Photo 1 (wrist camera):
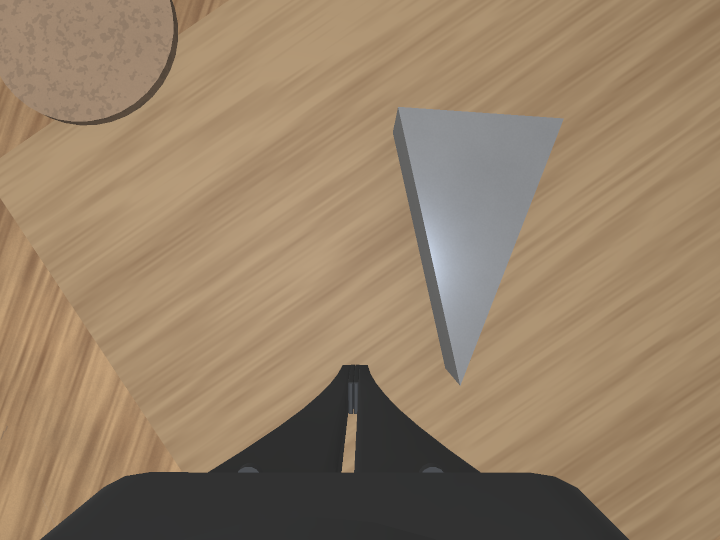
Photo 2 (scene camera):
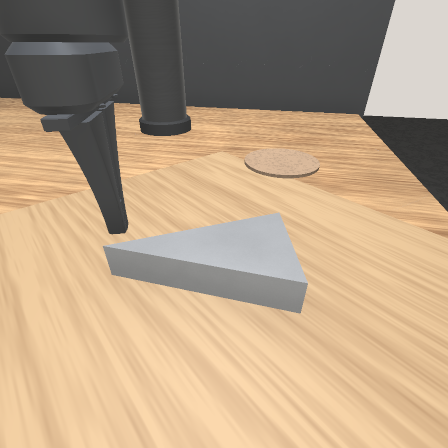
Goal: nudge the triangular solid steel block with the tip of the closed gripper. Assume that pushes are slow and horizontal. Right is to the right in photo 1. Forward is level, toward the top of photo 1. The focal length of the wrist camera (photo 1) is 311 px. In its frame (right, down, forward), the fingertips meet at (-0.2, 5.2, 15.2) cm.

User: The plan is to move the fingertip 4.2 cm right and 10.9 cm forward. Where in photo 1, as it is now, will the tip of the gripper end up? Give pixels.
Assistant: (440, 155)

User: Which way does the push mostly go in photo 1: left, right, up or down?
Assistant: up

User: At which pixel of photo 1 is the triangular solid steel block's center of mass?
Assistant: (464, 209)

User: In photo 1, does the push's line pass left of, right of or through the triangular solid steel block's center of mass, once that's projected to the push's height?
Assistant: Left of it

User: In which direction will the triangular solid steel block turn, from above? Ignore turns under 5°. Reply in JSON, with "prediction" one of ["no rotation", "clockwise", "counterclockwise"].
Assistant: {"prediction": "clockwise"}
